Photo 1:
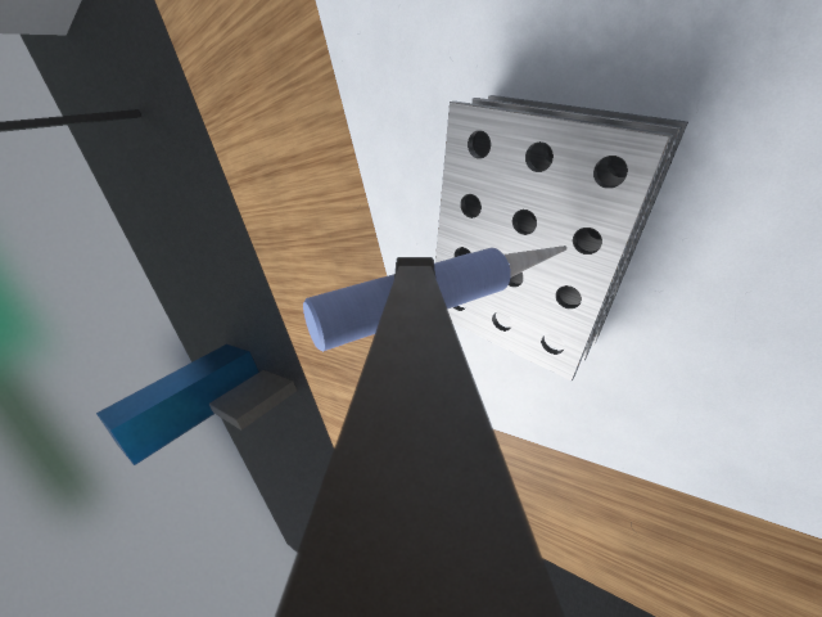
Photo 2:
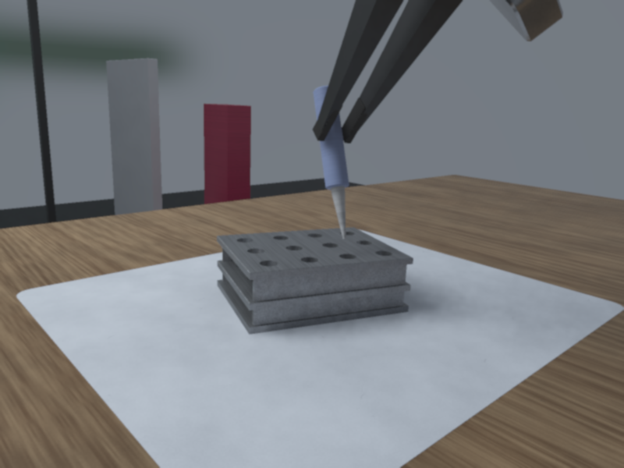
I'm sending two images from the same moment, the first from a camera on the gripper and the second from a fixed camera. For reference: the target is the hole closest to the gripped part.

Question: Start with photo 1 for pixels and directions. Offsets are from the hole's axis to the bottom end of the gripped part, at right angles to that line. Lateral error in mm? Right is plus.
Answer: -5.1 mm
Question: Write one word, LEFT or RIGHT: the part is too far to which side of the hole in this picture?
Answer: LEFT
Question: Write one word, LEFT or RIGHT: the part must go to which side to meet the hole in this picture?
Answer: RIGHT
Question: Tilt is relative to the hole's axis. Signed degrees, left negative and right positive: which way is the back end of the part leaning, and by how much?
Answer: -22°
